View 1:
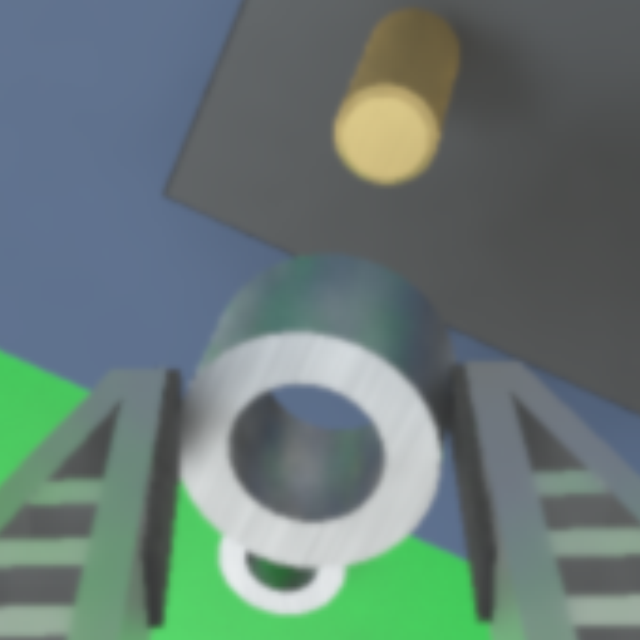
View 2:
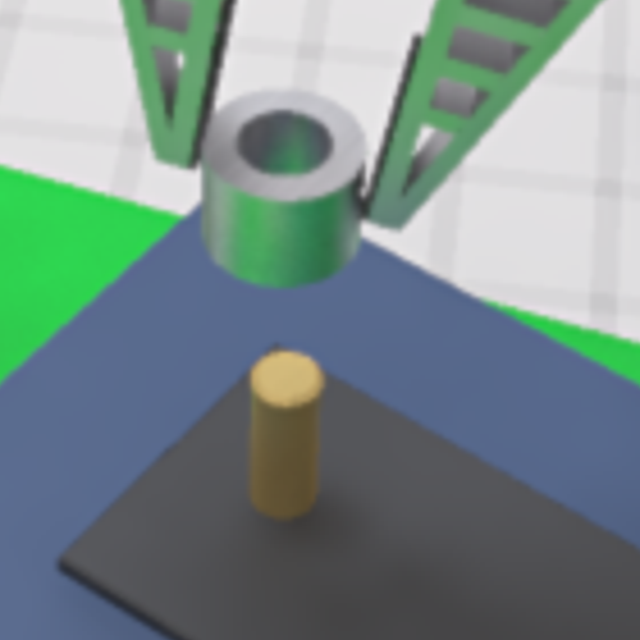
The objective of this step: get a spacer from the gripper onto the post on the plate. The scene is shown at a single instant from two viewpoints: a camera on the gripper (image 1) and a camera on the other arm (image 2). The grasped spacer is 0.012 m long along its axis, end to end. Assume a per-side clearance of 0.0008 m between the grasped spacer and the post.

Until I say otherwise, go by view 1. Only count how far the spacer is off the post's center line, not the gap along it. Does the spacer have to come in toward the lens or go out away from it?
in
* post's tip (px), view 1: [385, 138]
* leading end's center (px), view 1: [334, 365]
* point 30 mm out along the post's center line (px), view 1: [330, 299]
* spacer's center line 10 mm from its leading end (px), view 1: [311, 436]
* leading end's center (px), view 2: [281, 232]
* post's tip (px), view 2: [287, 374]
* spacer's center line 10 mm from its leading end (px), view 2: [284, 160]
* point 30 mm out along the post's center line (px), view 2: [293, 183]
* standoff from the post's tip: 28.3 mm
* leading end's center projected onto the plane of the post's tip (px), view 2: [276, 411]
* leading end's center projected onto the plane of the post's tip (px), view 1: [384, 205]
